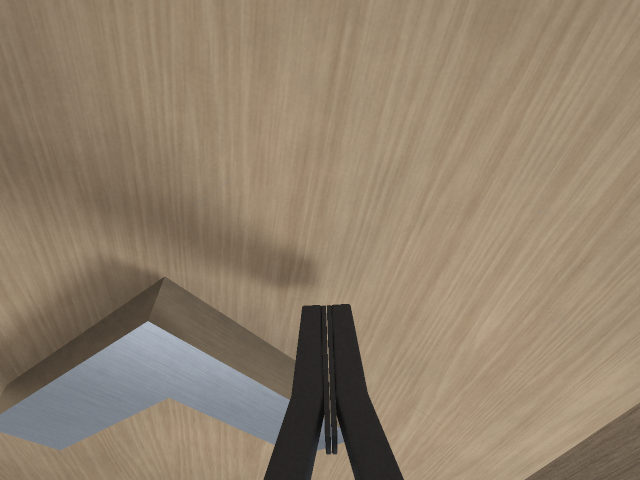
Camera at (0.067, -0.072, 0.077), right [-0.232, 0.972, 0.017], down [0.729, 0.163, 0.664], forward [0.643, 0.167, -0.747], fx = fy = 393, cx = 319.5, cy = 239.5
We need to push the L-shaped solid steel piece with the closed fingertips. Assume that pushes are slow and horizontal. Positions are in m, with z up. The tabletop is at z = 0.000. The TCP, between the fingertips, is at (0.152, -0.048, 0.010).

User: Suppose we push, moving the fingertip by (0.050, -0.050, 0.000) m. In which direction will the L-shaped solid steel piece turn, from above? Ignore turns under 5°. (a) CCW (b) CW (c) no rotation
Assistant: a

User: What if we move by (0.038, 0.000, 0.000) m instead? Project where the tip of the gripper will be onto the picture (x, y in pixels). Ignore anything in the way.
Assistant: (299, 384)

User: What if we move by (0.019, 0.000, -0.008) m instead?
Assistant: (311, 331)

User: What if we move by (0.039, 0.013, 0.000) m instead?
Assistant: (334, 389)
